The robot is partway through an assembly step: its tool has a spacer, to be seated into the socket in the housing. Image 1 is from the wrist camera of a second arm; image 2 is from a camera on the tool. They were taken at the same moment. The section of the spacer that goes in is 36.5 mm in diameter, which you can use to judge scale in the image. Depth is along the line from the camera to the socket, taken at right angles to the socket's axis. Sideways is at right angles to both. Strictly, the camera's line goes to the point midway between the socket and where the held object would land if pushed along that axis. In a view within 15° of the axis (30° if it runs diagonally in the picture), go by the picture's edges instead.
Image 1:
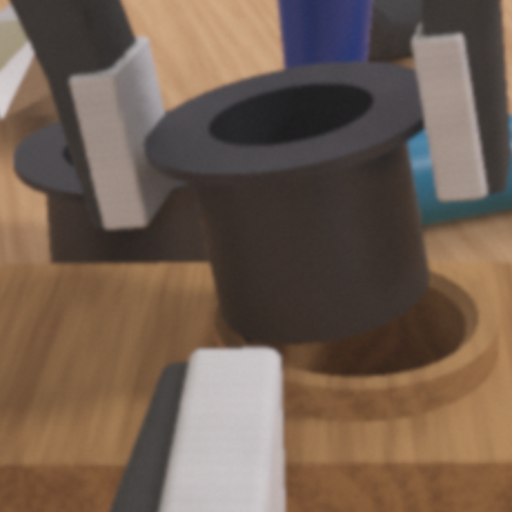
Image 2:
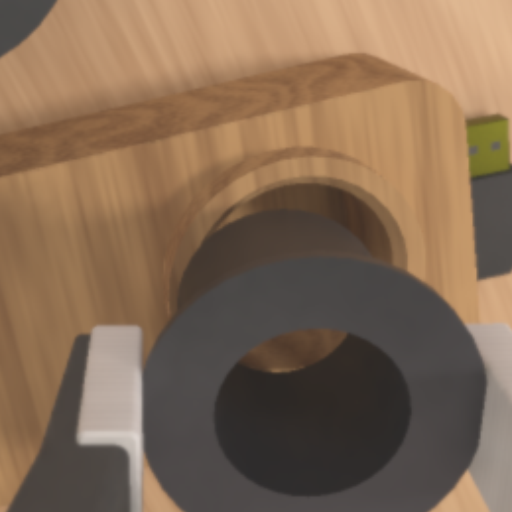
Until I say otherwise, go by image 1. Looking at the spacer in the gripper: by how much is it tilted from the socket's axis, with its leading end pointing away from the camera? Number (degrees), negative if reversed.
-1
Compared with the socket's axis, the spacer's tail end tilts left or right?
left
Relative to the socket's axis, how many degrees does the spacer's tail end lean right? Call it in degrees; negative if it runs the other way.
-9
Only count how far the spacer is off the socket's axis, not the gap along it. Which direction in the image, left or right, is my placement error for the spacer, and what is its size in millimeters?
Left, 5.4 mm
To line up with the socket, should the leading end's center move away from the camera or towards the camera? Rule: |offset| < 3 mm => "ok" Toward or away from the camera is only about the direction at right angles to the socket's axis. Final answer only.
ok
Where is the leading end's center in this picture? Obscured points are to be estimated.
[325, 290]
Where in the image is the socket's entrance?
[356, 313]
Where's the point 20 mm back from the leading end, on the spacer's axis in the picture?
[304, 184]
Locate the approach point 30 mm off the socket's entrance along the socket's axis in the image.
[356, 152]
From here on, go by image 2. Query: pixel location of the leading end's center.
[279, 304]
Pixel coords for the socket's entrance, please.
[299, 284]
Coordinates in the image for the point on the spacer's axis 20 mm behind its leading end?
[297, 365]
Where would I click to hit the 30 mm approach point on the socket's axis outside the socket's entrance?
[365, 372]
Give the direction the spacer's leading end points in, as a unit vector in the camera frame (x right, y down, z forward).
[0.01, -0.31, 0.95]
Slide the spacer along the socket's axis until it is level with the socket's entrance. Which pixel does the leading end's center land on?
[271, 292]
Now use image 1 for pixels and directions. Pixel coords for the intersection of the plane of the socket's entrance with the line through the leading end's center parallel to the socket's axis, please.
[325, 314]
